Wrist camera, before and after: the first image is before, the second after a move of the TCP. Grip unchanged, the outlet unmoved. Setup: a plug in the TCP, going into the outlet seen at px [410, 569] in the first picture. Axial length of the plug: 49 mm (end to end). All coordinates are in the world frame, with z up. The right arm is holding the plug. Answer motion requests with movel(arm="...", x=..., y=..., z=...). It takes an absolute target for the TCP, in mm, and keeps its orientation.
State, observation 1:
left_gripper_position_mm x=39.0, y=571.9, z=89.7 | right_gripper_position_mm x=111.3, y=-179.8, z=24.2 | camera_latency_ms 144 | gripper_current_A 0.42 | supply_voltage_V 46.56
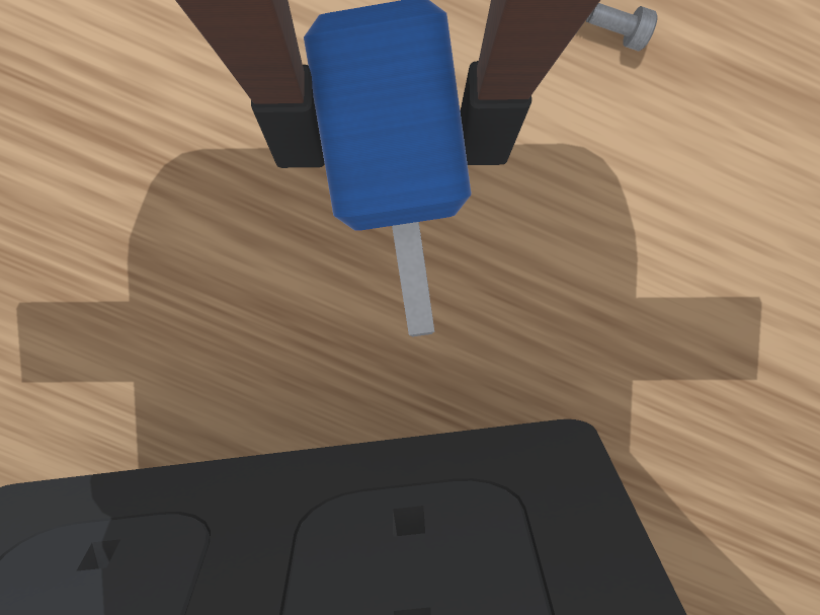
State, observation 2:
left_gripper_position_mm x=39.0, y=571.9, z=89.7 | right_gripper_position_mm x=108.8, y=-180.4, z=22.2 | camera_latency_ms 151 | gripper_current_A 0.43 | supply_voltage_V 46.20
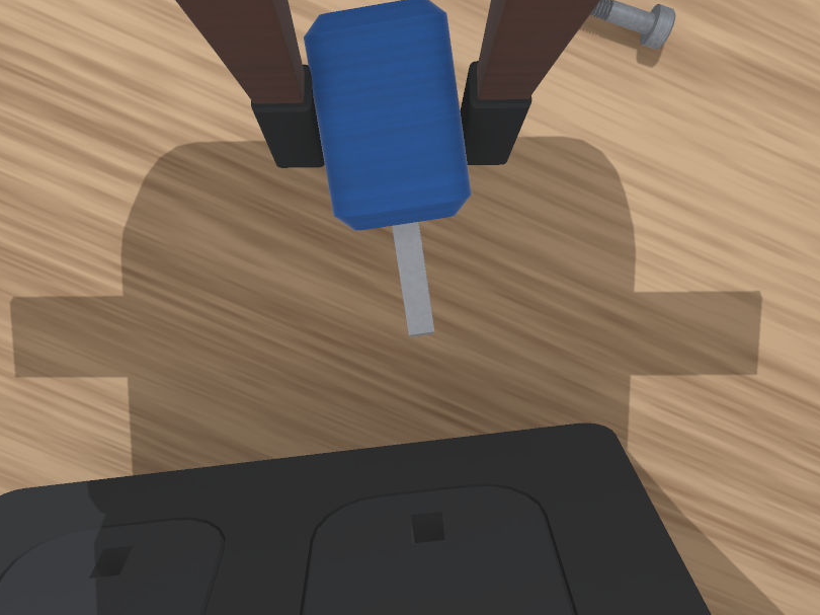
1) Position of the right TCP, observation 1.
x=111.3, y=-179.8, z=24.2
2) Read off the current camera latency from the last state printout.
151 ms
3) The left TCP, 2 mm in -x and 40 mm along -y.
movel(arm="left", x=37.0, y=531.9, z=89.7)
